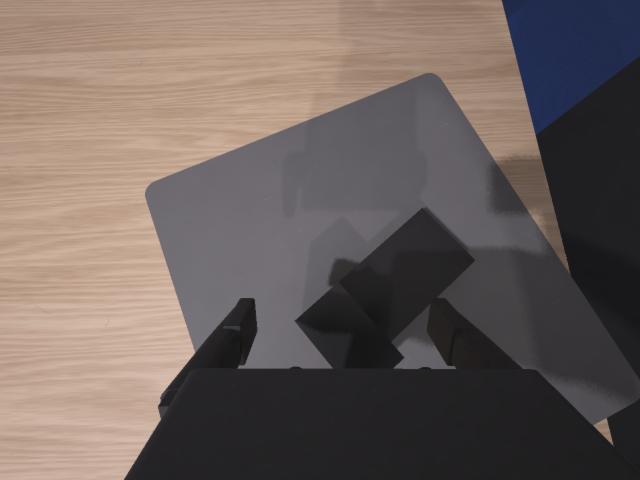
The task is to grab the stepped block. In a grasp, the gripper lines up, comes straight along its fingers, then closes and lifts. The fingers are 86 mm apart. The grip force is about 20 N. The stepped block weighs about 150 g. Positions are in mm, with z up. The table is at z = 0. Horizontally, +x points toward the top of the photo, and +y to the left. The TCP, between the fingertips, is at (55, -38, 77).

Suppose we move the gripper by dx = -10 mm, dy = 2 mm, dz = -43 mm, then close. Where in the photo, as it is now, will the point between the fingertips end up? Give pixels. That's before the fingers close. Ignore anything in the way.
(333, 327)

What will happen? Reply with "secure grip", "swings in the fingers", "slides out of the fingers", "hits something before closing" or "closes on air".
secure grip

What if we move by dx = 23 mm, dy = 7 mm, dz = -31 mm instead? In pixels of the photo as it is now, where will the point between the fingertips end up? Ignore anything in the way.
(326, 275)

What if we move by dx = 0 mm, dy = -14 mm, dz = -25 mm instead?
(362, 312)
